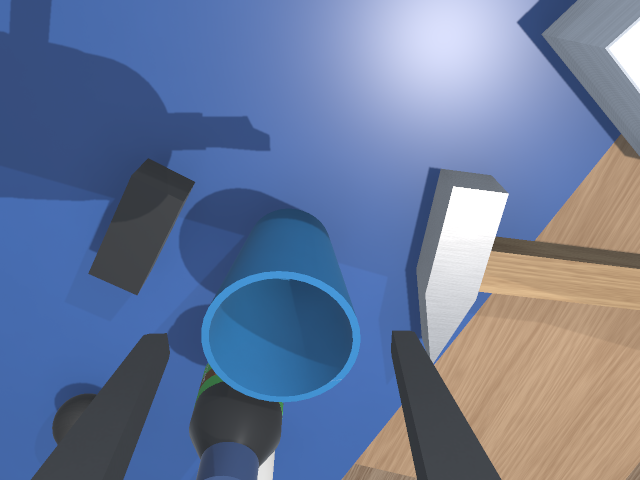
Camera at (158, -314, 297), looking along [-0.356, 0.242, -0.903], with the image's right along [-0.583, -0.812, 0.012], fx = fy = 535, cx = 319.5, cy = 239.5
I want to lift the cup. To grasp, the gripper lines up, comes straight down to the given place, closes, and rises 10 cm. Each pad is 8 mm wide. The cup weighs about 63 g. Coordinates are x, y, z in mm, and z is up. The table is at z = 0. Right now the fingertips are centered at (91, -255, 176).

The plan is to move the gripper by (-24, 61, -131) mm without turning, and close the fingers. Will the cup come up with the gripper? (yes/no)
yes

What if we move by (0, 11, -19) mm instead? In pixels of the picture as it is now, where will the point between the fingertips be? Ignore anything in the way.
(254, 323)

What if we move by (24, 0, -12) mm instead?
(229, 258)

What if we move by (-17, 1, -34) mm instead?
(313, 317)

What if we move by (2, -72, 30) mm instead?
(564, 246)

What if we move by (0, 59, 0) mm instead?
(124, 436)

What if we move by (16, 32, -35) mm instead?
(181, 294)

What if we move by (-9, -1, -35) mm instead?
(302, 295)
